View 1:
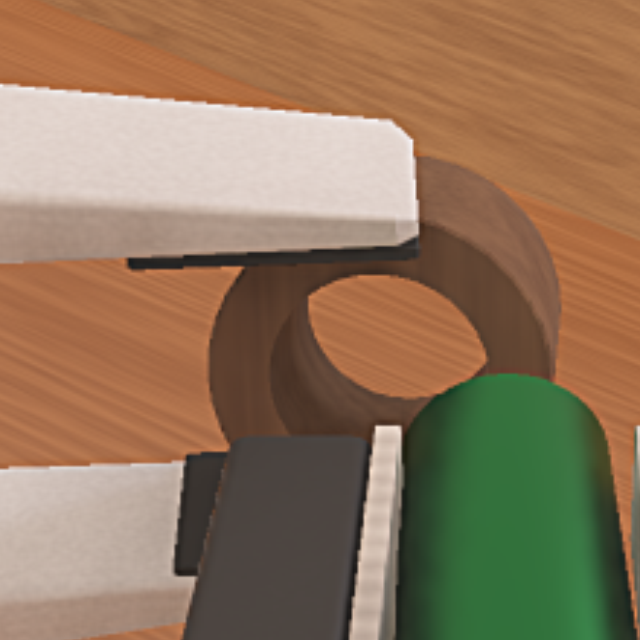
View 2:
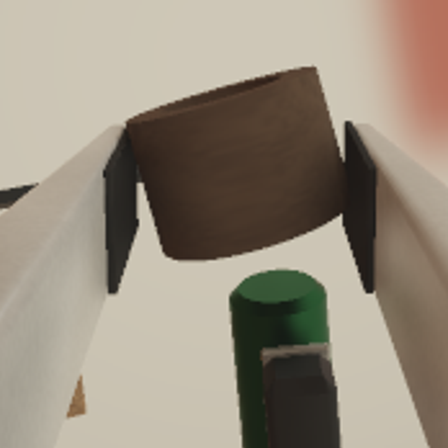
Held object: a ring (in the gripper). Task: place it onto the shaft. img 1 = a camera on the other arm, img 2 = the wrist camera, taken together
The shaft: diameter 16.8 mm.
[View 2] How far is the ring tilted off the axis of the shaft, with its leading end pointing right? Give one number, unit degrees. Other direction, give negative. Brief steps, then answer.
Leading end at (258, 223)
20 mm back along its center line: (222, 100)
If it were straight, that would be at (247, 97)
The difference has a component of 24.6 px left
At about 6.49 px/mm, that's 24.6 / 6.49 = 3.8 mm
Its rear end leans asin(3.8 / 20) = 11° that way, so its leading end points right
So: +11

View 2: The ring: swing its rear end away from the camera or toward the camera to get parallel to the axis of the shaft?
toward

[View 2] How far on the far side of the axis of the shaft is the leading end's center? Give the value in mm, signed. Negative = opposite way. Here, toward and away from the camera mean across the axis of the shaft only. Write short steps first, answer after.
View 2: leading end at (258, 223), shaft at (276, 285)
View 1: leading end at (379, 380), shaft at (504, 451)
Let g be the gap along the axis, d the offset away from view 2's camera, and s the offset to the right in view 2
s ≈ -2.1 mm
In view 2 it looks 9.5 mm out along the axis: 0.92 g + 0.4 d = 9.5
In view 1 it looks -10.6 mm across the axis (right is positive): 1.0 d + 0.05 s = -10.6
Solving: g = 14.9 mm, d = -10.5 mm
So: -10.5

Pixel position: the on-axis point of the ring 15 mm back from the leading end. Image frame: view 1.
(399, 325)

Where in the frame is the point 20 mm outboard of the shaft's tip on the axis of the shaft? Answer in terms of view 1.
(496, 328)

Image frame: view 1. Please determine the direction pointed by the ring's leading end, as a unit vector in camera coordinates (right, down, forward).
[-0.05, 0.37, -0.93]

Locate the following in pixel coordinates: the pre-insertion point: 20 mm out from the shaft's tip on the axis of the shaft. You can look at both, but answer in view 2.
(266, 172)

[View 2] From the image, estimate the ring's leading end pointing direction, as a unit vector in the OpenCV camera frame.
[0.27, 0.96, 0.04]

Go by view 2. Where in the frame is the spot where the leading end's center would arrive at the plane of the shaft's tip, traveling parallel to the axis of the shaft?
(265, 313)

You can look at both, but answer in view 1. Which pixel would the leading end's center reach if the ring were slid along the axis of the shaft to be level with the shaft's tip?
(375, 476)

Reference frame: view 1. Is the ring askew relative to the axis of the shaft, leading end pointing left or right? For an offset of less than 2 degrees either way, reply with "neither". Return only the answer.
left

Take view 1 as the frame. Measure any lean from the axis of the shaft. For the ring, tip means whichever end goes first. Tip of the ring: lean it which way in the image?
Right
